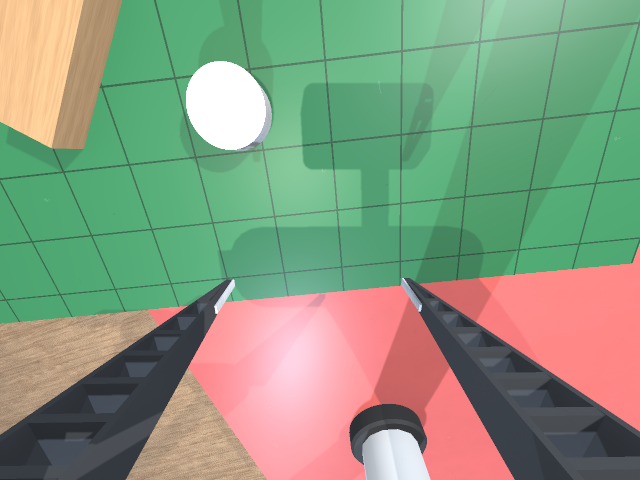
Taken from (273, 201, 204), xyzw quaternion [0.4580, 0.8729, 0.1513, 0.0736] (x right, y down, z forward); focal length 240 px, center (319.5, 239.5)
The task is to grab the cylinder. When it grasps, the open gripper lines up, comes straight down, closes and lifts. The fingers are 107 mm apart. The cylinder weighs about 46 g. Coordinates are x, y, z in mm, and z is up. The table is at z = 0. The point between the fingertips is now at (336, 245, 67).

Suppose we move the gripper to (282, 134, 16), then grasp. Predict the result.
It's held firmly, and lifts cleanly.

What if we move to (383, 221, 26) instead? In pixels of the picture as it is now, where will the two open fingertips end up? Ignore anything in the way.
(198, 284) and (326, 283)

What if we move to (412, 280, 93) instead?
(215, 414) and (378, 412)

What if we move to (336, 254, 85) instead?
(237, 305) and (422, 304)

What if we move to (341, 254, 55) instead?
(248, 284) and (400, 283)

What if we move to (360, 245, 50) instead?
(226, 294) and (372, 293)

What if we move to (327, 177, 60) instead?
(145, 208) and (322, 207)

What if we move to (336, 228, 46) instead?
(223, 255) and (373, 254)
